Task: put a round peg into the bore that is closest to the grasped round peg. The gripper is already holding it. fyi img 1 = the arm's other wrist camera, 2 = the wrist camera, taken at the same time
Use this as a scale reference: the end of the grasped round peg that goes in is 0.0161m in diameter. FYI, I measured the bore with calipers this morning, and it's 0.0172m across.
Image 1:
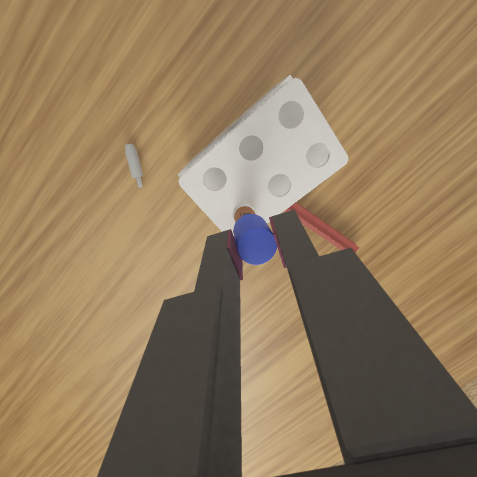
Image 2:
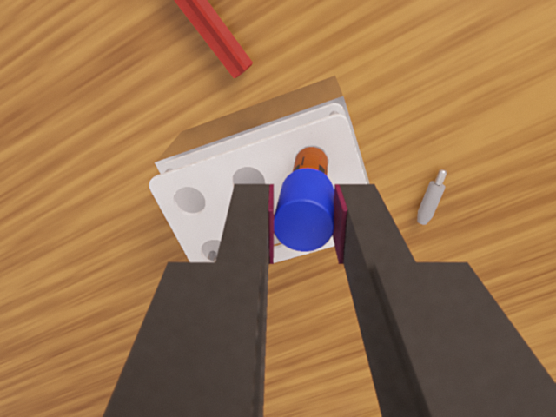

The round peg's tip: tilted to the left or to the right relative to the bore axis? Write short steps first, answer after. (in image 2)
Tip at (311, 160)
50 mm back along its center line: (304, 211)
If it were straight, that would be at (314, 207)
The difference has a component of 9.4 px to the left
At about 2.6 px/mm, that's 9.4 / 2.6 = 3.6 mm
Its rear end leans asin(3.6 / 50) = 4° that way, so its tip points to the right
=> Right

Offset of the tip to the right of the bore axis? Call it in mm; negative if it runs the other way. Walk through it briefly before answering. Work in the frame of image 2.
Tip at (311, 160), bore at (311, 161)
Gap along the axis ≈ 2.0 mm
Pushed straight in, it lands at (311, 159)
Its miss has a component of 0.3 px to the right
Scale that way ≈ 2.03 px/mm
Offset = 0.3 / 2.03 = 0.1 mm
=> +0.1

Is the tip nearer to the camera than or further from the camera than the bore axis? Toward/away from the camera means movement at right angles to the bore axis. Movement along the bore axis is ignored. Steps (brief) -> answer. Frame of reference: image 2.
Image 2: tip at (311, 160), bore at (311, 161)
Image 1: tip at (244, 215), bore at (243, 213)
Let g be the gap along the axis, d the offset away from image 2's camera, and s the offset to the right in image 2
s ≈ 0.2 mm
In image 2 it looks -0.4 mm out along the axis: 0.36 g + 0.93 d = -0.4
In image 1 it looks 1.8 mm out along the axis: 0.32 g - 0.92 d + 0.22 s = 1.8
Solving: g = 2.0 mm, d = -1.2 mm
=> Nearer

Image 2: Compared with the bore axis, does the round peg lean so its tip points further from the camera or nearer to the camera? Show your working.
If it were straight, the round peg would be seen about 21° from end-on
It's seen about 23° from end-on
Its rear end leans 23 - 21 = 2° further from the camera, so its tip points nearer to the camera
=> Nearer
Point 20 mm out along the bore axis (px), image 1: (245, 222)
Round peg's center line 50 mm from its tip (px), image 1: (254, 239)
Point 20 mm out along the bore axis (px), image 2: (312, 177)
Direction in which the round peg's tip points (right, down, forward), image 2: [0.12, -0.49, 0.87]
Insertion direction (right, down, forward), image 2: [0.05, -0.46, 0.89]
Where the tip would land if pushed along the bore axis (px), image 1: (244, 215)

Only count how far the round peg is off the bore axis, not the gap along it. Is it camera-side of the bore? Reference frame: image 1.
No.

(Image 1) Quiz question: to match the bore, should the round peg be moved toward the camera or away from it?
Toward it
